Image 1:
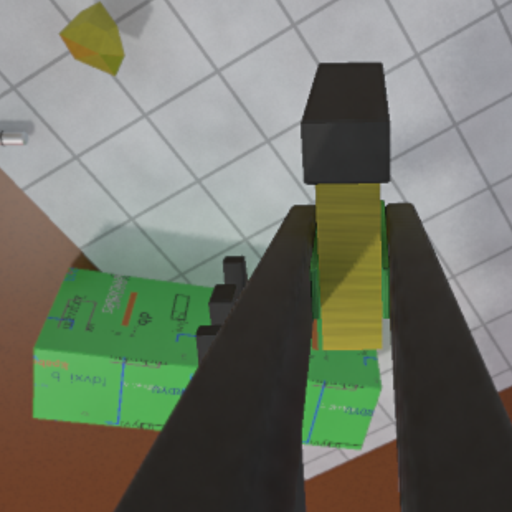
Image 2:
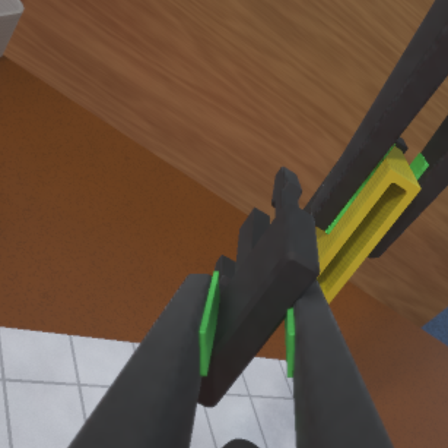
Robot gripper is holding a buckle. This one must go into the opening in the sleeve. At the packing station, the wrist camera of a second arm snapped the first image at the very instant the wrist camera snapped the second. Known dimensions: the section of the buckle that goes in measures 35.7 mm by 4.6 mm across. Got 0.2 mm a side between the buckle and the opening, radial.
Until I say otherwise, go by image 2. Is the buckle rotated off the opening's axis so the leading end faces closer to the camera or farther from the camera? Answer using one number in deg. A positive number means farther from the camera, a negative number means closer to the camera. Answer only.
-1.1
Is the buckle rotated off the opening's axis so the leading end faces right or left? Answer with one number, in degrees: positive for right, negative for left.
0.8
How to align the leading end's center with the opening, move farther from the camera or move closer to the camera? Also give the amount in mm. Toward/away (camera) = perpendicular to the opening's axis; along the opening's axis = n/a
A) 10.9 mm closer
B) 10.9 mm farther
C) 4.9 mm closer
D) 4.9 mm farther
B
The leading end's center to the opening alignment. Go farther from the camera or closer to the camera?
Farther
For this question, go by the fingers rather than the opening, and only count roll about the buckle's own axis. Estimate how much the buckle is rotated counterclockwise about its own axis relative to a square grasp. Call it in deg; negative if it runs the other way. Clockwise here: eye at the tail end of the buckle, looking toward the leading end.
-31.5
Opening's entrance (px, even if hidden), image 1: (354, 290)
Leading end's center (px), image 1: (222, 291)
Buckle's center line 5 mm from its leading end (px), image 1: (225, 313)
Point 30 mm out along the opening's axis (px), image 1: (358, 421)
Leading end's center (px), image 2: (254, 221)
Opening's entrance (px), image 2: (357, 241)
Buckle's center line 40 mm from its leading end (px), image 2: (248, 310)
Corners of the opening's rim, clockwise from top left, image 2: (392, 181), (408, 191), (325, 296), (310, 287)
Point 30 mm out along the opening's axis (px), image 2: (372, 302)
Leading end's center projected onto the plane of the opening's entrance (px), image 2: (255, 215)
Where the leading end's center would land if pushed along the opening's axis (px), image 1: (220, 274)
